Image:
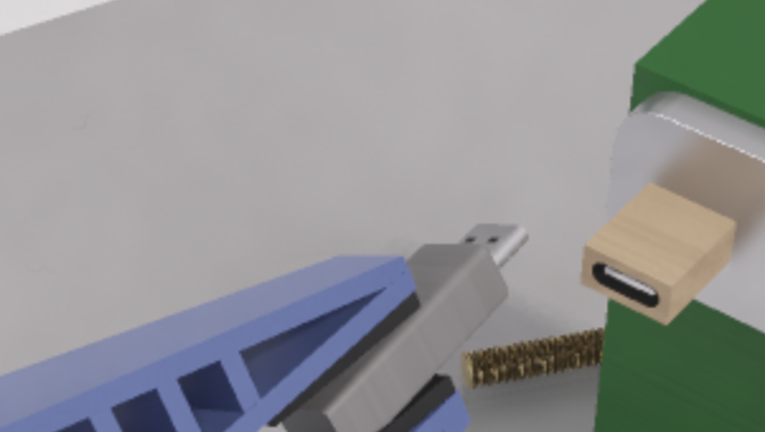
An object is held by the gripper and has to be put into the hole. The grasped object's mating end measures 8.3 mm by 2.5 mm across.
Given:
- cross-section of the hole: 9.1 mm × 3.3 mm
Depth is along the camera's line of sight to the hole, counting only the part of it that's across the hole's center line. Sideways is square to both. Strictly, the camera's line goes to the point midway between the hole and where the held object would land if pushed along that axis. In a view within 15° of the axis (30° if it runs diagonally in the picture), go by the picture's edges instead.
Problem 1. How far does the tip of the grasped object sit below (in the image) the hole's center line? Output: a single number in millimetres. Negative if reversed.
-14.1
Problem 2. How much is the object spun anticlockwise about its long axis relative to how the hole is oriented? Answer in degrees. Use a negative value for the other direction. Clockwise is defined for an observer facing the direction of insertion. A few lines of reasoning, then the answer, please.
Across its leading end, its midline runs from [498, 222] to [506, 240]
Matched to the hole, that would run from [502, 224] to [502, 239]
So it's rolled about 29° anticlockwise
Final answer: 29
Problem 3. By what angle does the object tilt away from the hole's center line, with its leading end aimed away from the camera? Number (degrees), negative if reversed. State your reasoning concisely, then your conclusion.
If it were straight, the object would be seen about 50° from end-on
It's seen about 55° from end-on
Its rear end leans 55 - 50 = 5° further from the camera, so its leading end points nearer to the camera
Final answer: -5
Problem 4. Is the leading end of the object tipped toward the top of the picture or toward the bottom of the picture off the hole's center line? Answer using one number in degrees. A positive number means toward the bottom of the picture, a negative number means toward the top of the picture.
-3
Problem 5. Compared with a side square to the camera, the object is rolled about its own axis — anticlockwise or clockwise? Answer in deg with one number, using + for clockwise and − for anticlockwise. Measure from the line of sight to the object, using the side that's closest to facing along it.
32
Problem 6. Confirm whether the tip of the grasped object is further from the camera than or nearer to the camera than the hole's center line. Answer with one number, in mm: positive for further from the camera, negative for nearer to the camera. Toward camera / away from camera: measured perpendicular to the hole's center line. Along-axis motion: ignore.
6.4
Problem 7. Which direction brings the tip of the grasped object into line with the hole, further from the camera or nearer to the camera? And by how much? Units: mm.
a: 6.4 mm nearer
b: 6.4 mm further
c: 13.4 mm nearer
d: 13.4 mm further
a
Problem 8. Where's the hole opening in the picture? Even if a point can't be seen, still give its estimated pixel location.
[625, 285]
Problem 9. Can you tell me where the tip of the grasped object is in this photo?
[502, 231]
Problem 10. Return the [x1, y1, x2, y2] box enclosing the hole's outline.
[591, 262, 659, 307]
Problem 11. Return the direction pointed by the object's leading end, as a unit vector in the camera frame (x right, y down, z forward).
[0.60, -0.65, 0.46]
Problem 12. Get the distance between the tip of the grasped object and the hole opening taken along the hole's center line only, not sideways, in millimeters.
2.4 mm
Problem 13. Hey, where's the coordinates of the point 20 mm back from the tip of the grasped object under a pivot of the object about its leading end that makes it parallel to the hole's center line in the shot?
[398, 326]
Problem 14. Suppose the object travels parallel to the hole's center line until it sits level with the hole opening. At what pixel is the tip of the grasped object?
[514, 221]
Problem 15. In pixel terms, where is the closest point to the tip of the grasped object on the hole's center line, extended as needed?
[613, 296]
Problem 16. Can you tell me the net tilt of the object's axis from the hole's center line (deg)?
5 degrees
